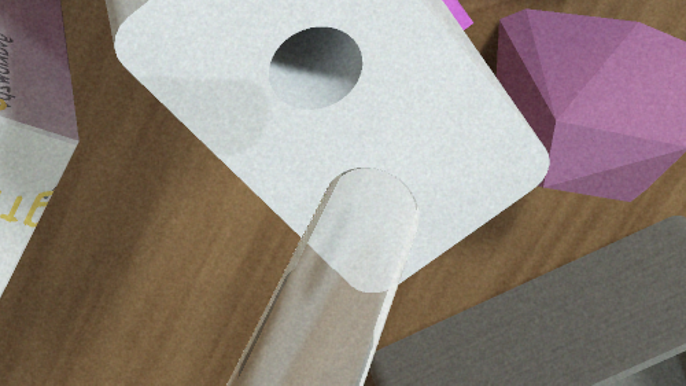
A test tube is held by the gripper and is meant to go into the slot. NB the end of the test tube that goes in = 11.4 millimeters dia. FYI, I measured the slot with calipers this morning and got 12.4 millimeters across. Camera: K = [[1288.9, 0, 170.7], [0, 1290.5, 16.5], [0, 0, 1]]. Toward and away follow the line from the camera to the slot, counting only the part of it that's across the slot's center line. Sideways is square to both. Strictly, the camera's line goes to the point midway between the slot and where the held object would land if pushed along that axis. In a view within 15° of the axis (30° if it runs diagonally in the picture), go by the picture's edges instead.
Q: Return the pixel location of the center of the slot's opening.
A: (315, 68)

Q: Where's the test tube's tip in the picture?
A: (371, 208)

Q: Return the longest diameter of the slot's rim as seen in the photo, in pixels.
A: 96 px

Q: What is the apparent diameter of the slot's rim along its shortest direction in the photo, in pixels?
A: 80 px

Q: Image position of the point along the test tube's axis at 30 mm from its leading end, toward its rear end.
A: (310, 351)

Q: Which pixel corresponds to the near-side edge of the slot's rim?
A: (298, 31)

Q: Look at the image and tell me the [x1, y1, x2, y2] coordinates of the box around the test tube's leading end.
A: [328, 168, 415, 247]

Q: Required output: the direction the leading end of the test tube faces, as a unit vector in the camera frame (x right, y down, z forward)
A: [0.33, -0.33, 0.88]

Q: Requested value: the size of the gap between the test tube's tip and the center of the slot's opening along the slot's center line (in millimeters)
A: 21.8 mm

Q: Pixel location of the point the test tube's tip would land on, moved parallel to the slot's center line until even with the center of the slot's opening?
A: (327, 108)

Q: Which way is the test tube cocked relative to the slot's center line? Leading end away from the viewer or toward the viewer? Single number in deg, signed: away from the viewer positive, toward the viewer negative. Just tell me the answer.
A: 19

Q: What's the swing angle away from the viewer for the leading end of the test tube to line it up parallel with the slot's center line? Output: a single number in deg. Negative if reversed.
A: -19

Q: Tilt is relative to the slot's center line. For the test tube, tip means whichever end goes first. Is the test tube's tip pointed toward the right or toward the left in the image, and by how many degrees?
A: Toward the right, 22°

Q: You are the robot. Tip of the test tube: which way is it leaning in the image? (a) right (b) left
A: a

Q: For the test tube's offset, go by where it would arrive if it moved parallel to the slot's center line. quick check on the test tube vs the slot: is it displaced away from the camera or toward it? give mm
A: away from the camera, 6.5 mm
